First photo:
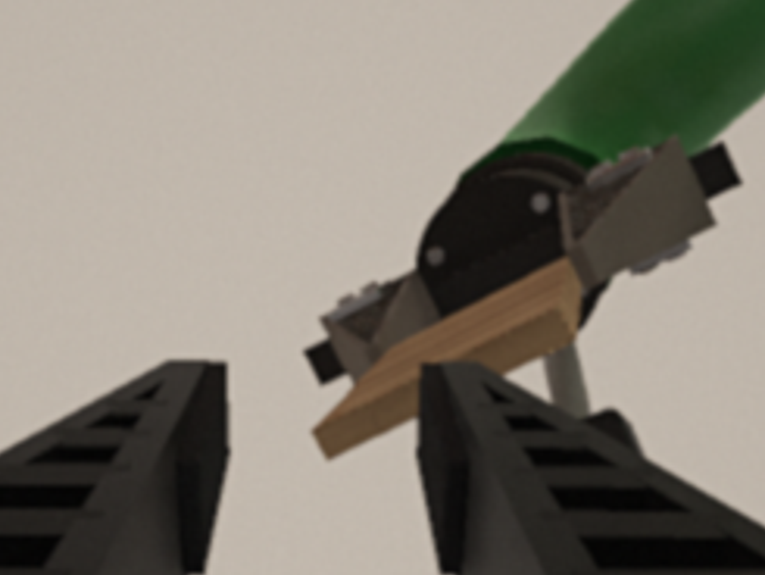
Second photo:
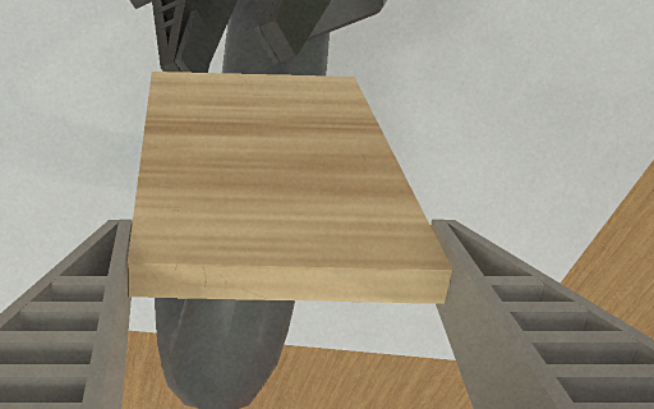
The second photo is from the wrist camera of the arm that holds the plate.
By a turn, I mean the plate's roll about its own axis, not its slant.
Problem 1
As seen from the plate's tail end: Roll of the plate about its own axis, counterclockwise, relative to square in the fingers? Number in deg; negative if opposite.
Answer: -2
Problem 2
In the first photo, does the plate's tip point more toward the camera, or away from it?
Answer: toward
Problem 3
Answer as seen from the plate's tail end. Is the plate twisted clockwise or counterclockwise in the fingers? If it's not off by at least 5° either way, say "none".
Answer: none
